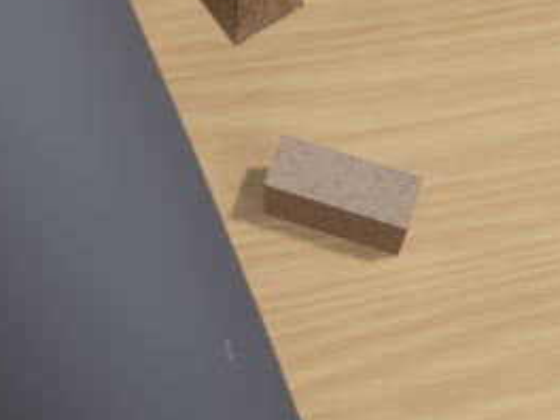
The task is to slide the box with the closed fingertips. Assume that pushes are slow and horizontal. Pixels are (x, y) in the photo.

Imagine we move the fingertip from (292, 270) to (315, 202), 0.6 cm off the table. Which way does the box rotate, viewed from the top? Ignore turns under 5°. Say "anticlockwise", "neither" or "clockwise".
clockwise
